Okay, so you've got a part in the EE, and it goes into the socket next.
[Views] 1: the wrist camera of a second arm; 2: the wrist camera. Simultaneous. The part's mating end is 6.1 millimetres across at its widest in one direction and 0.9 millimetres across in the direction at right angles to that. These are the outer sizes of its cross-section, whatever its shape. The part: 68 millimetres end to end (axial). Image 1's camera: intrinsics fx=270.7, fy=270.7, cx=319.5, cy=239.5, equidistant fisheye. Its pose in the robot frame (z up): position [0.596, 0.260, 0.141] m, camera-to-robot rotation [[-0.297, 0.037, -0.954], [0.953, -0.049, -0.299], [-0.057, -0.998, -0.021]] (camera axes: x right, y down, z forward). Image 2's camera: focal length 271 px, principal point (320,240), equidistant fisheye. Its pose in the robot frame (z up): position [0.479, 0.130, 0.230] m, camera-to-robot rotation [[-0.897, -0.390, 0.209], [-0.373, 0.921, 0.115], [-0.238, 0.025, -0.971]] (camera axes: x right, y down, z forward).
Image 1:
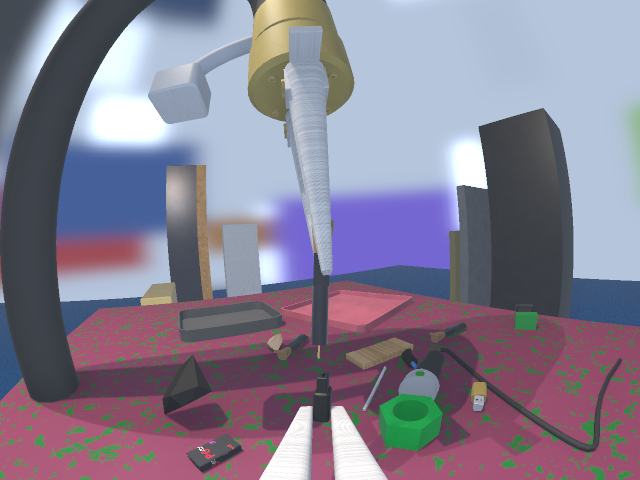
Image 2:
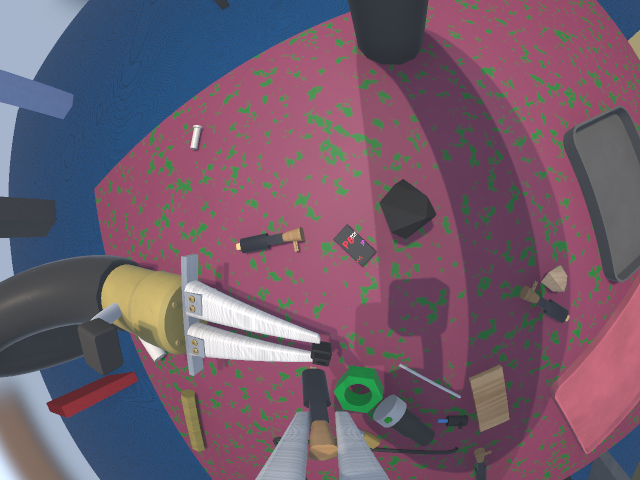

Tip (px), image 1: (318,358)

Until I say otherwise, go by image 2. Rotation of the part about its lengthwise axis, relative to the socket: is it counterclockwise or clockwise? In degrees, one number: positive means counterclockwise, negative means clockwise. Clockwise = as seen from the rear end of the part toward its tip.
9
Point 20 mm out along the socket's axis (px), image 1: (324,336)
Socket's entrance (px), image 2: (321,362)
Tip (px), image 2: (313,367)
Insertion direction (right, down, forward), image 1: [-0.02, 0.98, -0.22]
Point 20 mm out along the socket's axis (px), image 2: (320,380)

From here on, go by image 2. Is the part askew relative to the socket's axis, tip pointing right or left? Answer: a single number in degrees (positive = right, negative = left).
-5

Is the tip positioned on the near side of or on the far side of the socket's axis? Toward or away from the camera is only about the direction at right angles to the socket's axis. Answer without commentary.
Near side

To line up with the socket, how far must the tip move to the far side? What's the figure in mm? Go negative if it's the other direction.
2.8
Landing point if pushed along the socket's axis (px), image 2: (313,358)
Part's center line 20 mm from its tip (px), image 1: (319,316)
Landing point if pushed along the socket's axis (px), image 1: (318,377)

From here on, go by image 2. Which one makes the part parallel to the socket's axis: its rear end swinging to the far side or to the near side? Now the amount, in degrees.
Near side, 1°
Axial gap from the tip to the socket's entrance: 10.0 mm
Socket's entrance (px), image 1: (323,375)
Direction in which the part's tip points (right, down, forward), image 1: [-0.03, 0.95, -0.31]

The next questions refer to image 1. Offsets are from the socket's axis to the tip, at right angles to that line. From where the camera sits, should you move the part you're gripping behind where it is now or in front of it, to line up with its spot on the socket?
Behind

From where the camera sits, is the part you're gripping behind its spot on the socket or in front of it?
In front
